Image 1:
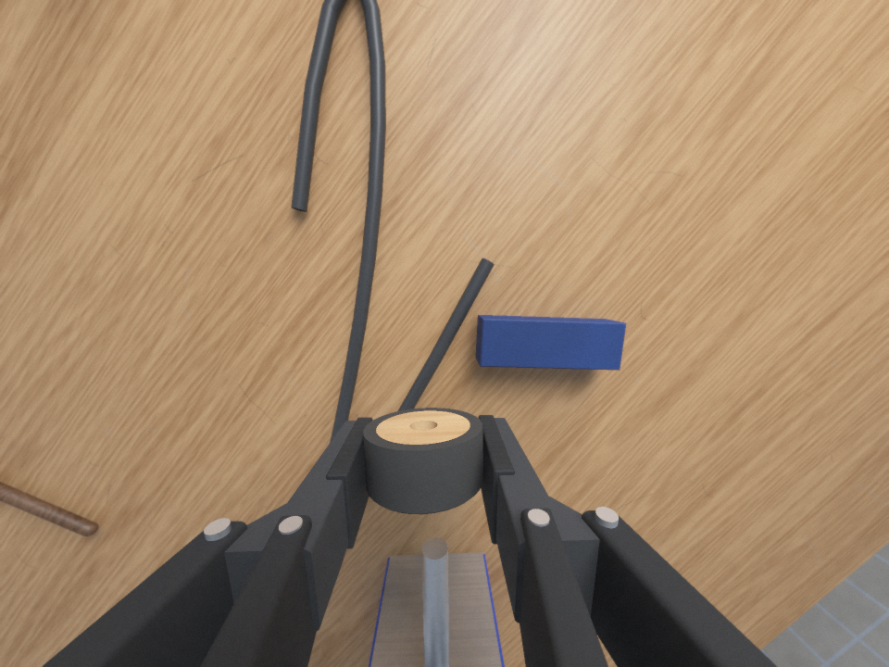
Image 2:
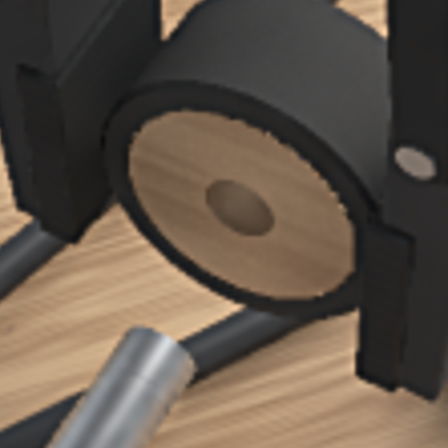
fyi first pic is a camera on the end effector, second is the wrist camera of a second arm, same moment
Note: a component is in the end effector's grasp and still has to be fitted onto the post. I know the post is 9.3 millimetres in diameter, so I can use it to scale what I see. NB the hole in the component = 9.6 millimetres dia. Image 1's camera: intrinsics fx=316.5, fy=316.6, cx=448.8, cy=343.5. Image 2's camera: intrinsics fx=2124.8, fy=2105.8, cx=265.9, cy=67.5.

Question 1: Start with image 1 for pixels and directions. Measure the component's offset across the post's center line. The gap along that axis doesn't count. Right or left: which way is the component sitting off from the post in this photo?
left
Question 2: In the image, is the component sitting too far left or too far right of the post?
Left
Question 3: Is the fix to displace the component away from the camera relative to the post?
No
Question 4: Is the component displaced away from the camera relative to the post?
Yes
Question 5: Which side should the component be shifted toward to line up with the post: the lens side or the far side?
the lens side
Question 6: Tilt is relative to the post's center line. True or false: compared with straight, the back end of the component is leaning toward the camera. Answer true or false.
false
